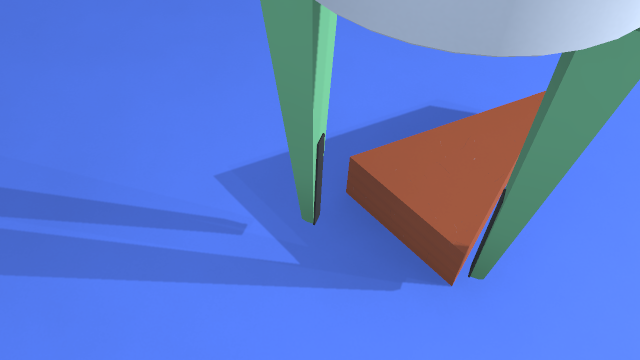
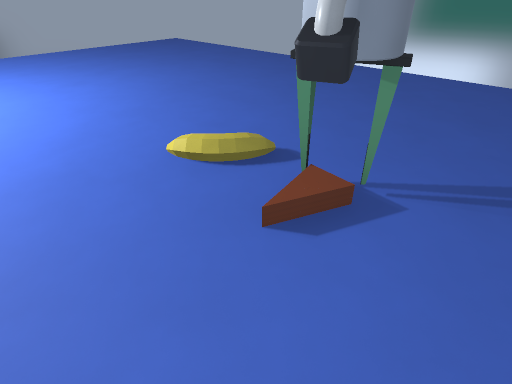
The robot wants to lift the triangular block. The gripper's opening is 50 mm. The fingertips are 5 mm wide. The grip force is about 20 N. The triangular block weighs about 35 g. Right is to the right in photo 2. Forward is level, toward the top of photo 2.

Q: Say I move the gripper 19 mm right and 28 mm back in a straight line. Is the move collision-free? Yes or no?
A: No
